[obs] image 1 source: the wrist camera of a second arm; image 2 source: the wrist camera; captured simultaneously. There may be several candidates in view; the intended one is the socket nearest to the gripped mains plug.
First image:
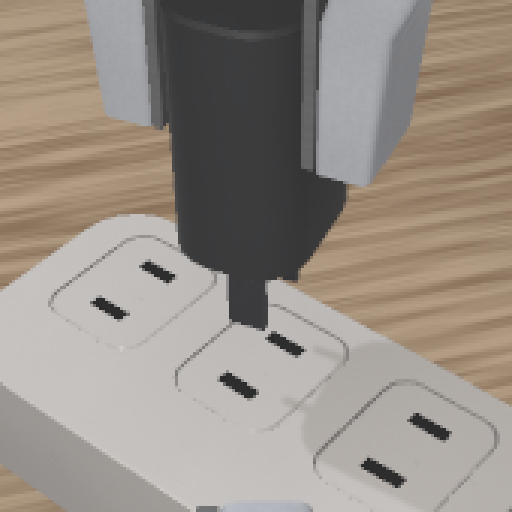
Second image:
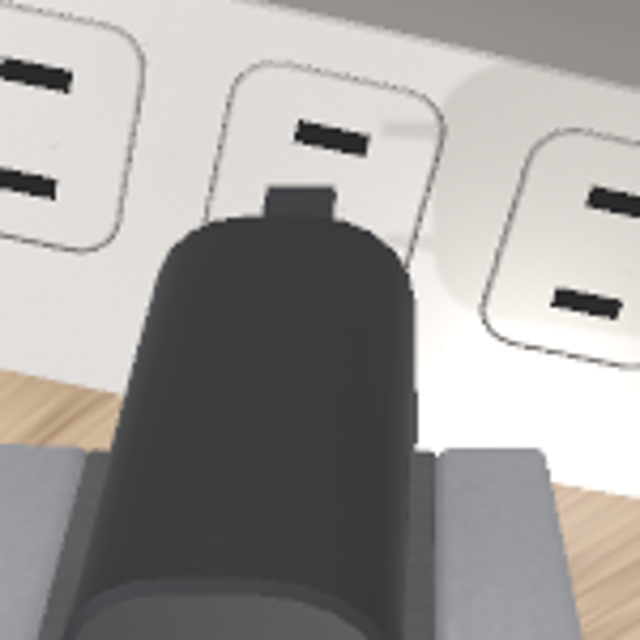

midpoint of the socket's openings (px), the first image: (262, 364)
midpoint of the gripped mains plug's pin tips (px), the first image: (264, 300)
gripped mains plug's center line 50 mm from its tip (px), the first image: (260, 41)
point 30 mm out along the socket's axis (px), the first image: (260, 231)
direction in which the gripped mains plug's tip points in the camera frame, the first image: [0.04, 0.70, 0.71]
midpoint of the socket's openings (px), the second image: (318, 192)
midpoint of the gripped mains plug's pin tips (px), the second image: (305, 248)
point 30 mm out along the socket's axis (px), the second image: (294, 366)
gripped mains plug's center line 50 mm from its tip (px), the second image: (251, 631)
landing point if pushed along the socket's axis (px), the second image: (316, 177)
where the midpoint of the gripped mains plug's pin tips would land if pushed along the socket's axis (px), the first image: (265, 357)

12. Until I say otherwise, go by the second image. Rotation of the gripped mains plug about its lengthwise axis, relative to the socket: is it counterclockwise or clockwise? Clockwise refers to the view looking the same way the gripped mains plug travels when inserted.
counterclockwise

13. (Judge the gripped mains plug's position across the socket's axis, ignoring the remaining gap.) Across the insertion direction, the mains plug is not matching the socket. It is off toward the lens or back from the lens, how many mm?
Toward the lens, 1.7 mm.

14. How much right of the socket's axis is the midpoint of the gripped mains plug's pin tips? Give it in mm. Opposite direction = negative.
-0.5

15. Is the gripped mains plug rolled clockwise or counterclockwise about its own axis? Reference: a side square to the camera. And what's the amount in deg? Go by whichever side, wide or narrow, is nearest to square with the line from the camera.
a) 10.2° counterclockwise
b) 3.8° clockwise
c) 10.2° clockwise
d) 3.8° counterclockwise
a

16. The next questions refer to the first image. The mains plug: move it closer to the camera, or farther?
Closer

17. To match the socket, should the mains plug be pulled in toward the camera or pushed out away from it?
Pulled in

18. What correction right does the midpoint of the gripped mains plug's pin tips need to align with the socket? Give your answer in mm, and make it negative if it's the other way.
-0.6
